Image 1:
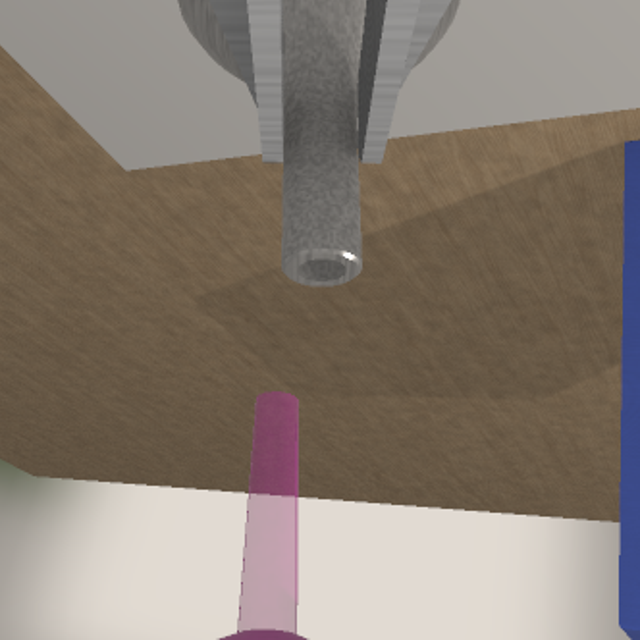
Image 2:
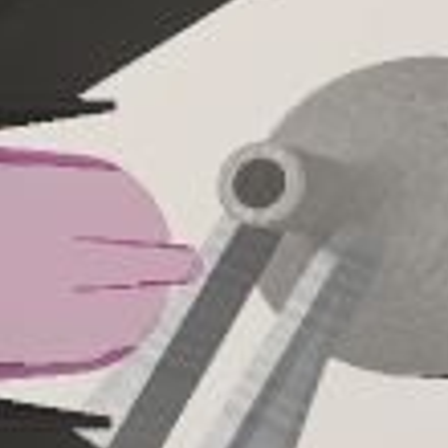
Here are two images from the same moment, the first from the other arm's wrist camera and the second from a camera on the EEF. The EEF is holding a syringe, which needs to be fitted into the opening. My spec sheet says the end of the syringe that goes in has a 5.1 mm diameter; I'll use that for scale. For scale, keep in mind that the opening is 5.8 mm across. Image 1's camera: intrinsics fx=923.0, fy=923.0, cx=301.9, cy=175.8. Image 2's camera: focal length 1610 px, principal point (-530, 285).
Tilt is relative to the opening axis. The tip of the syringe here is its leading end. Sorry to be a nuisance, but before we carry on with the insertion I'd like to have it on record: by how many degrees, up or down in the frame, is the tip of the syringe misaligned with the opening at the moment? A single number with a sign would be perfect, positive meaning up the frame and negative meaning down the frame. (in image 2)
+3°
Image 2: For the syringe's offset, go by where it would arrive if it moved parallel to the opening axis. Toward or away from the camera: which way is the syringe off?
Toward the camera
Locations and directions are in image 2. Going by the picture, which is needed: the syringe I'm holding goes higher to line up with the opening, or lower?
higher
